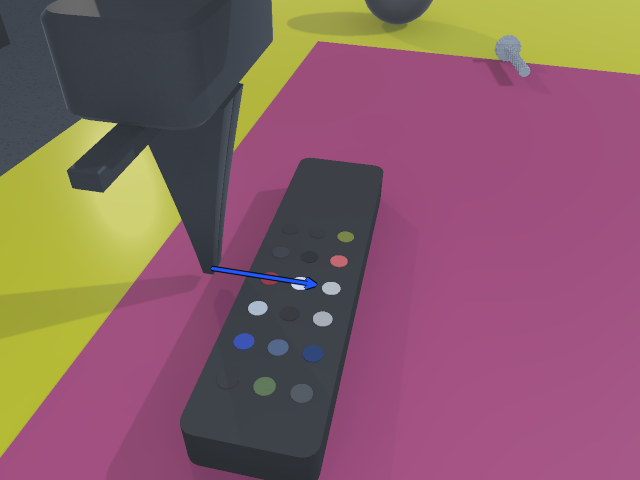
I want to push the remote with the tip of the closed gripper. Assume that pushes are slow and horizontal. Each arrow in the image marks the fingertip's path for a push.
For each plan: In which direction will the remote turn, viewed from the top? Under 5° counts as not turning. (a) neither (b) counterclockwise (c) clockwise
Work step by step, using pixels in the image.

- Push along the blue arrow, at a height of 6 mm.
Center of mass: [307, 279]
Path: [212, 268] to [314, 284]
The line of the push goes through the center of mass.
That leaves almost no lever to turn it.
Answer: a
